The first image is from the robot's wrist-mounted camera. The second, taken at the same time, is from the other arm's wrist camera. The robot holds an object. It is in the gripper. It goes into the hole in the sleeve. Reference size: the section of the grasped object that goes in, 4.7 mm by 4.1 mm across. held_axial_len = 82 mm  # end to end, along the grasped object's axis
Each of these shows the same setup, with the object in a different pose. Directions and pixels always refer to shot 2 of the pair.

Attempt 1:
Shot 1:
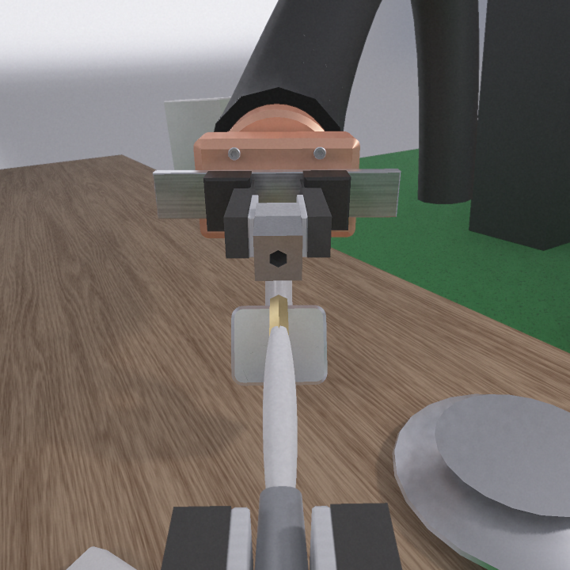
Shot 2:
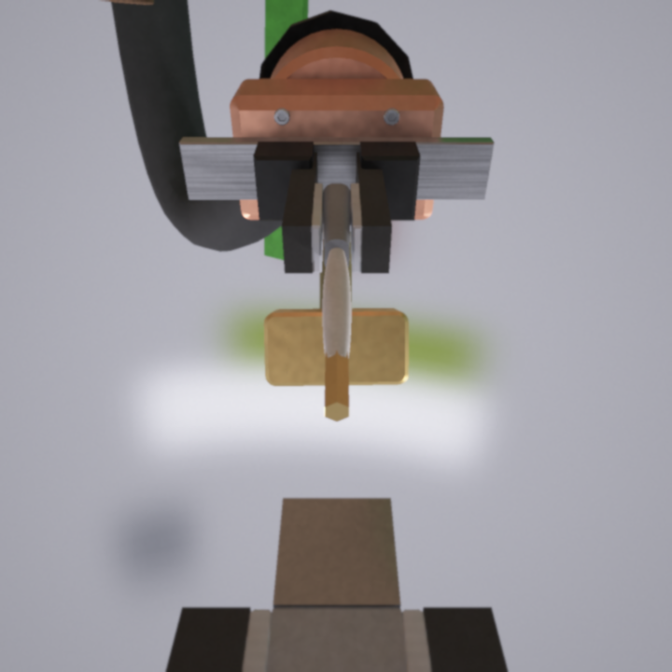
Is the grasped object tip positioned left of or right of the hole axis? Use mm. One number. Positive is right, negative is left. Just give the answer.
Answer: 0.0

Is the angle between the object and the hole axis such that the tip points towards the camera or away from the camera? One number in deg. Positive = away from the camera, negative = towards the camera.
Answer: 0

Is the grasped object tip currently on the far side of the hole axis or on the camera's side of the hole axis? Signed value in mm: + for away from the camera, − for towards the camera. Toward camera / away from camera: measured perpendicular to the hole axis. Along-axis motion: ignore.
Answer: 0.0
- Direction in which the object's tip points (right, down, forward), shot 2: [0.00, 0.60, -0.80]

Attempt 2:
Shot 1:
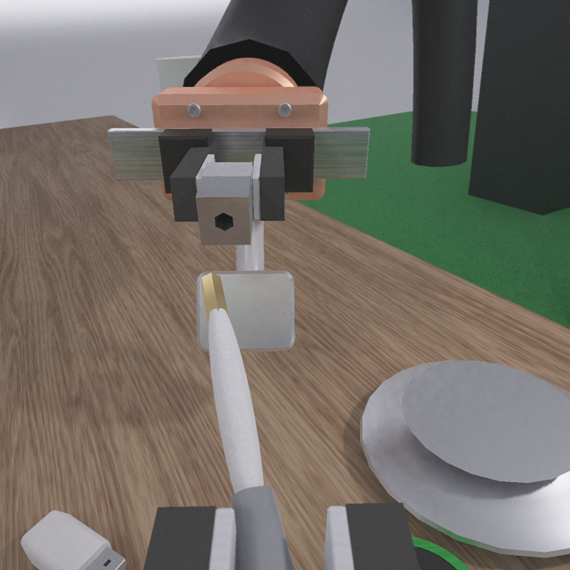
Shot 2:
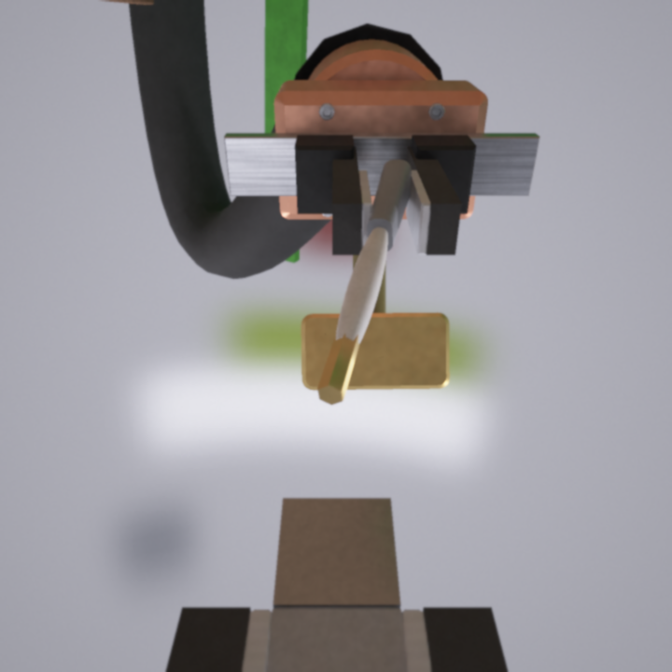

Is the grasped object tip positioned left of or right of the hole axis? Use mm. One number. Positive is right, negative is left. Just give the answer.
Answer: -1.1

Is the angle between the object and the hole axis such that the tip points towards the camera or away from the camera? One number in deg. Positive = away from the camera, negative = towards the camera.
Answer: 3

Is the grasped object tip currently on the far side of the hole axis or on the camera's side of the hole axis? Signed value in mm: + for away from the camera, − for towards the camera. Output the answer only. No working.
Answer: -2.6
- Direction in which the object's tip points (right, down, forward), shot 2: [-0.21, 0.63, -0.75]

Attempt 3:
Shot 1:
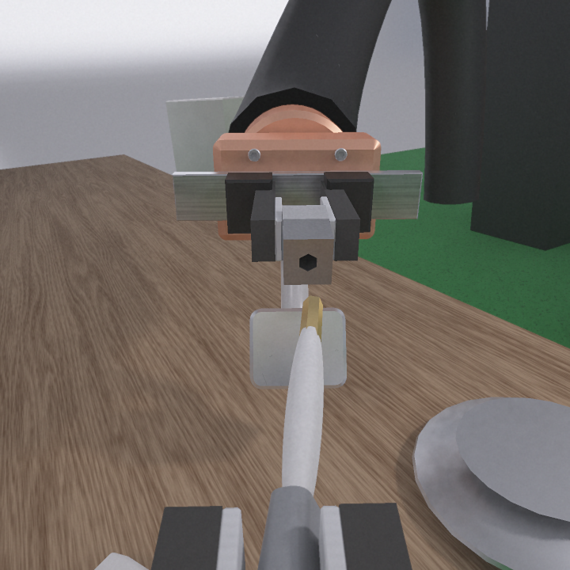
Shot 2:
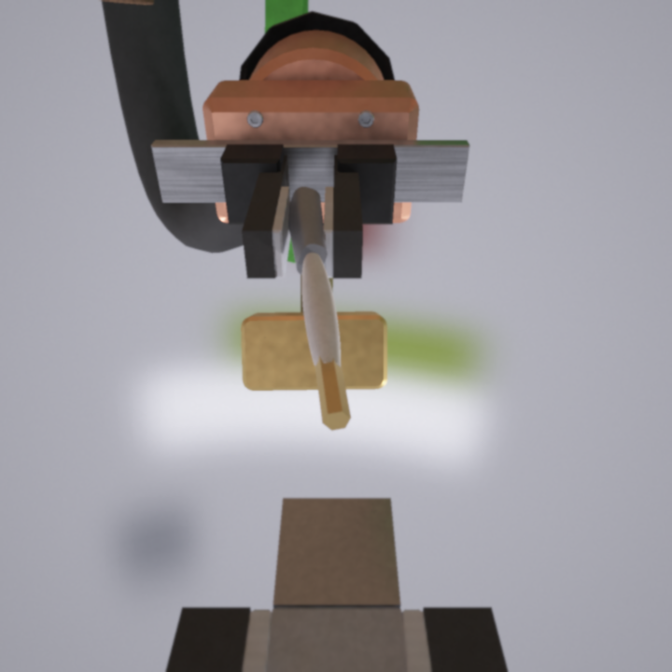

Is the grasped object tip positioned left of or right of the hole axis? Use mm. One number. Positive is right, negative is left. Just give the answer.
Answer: 0.0

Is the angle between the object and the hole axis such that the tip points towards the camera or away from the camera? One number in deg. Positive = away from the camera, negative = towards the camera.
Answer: 0

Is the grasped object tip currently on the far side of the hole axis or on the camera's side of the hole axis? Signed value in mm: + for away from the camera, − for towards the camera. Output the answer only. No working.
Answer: -0.1
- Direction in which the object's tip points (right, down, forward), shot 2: [0.11, 0.59, -0.80]

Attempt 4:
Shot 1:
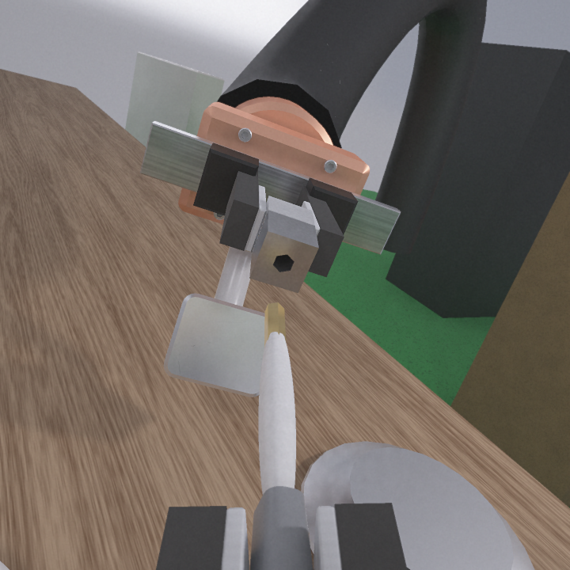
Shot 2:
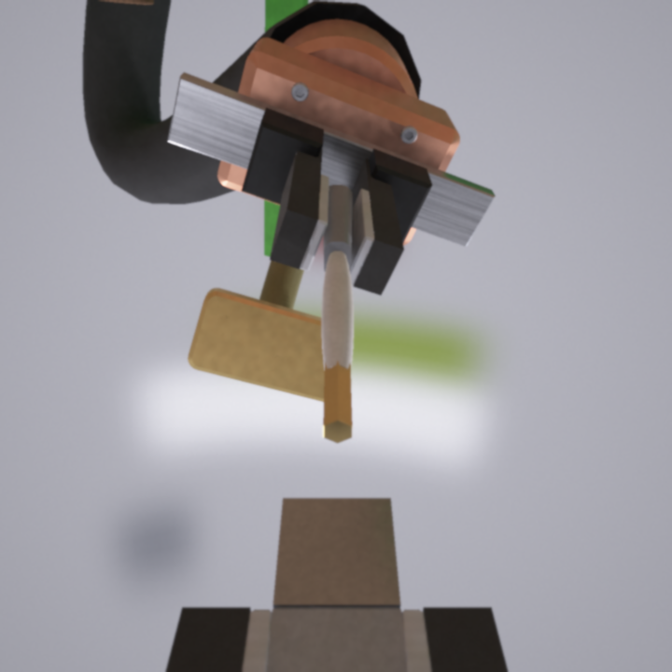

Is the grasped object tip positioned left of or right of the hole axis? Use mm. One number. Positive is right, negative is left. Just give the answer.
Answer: 0.1

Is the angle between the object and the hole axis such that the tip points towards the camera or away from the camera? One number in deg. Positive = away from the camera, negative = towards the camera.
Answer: -2

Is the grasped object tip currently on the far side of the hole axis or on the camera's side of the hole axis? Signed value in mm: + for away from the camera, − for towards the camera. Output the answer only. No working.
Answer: -6.9
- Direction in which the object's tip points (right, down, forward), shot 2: [0.00, 0.57, -0.82]

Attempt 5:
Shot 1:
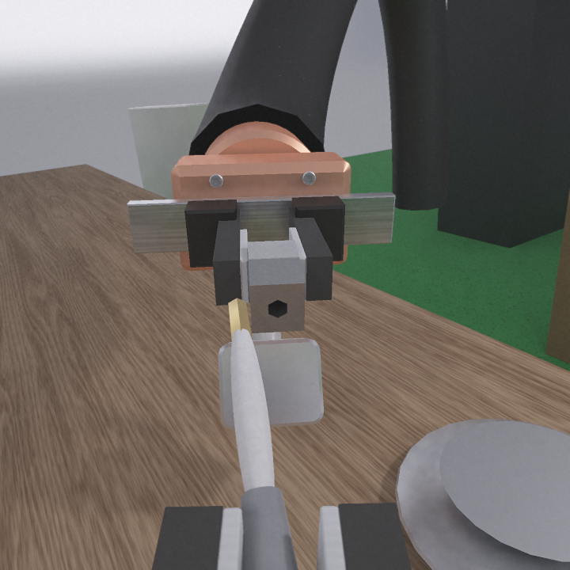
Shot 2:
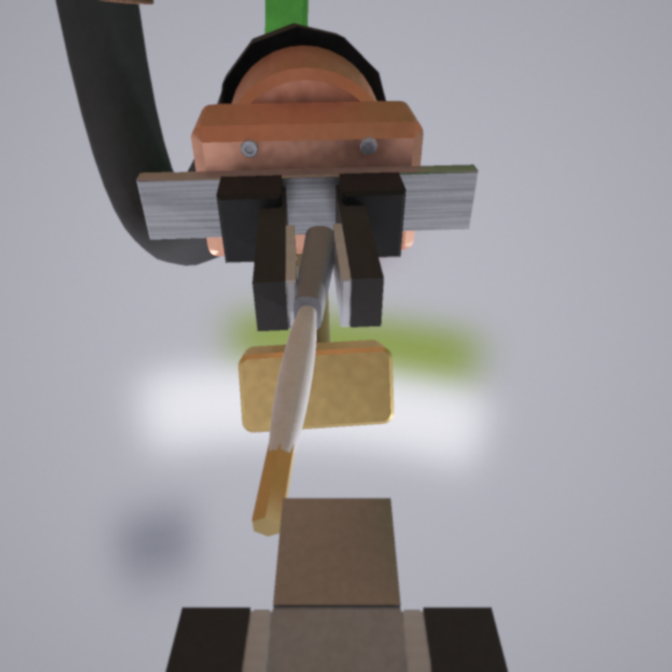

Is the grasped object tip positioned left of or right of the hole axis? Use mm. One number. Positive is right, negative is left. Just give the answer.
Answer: -9.4

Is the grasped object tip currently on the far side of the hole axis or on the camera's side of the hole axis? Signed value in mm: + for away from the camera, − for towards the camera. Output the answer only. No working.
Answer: 4.0
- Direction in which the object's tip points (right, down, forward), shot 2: [-0.07, 0.60, -0.80]
